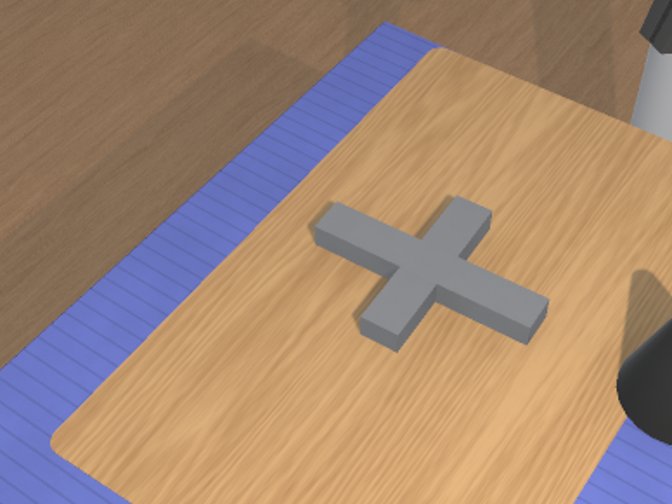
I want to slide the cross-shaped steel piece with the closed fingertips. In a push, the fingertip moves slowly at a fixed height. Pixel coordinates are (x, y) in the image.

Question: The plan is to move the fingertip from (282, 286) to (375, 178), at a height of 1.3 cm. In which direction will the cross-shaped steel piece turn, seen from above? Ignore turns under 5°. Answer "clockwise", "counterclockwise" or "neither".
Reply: clockwise
